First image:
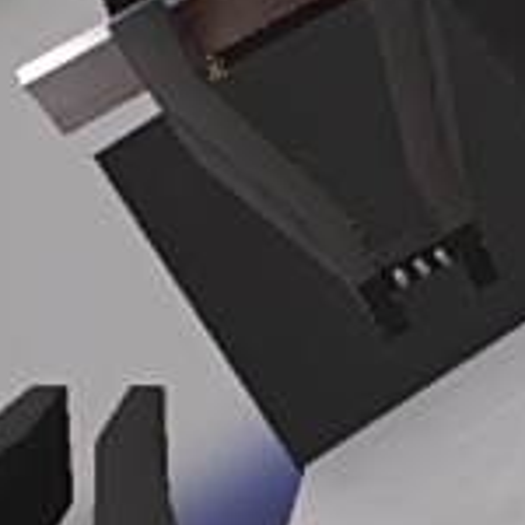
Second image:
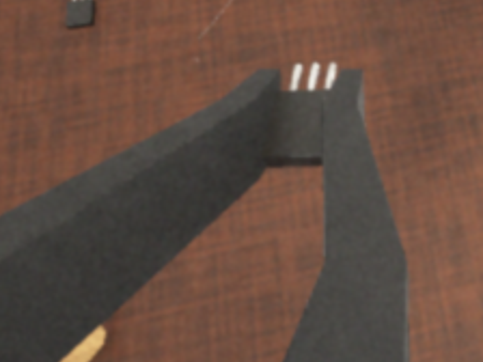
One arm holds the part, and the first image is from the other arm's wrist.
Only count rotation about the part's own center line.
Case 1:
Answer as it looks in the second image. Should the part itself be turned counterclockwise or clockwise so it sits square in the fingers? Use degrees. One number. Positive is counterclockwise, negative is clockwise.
-5

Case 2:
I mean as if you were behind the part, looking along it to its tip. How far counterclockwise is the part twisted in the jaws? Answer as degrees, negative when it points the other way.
5

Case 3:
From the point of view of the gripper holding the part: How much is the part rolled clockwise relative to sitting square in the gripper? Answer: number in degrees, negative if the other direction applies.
-5
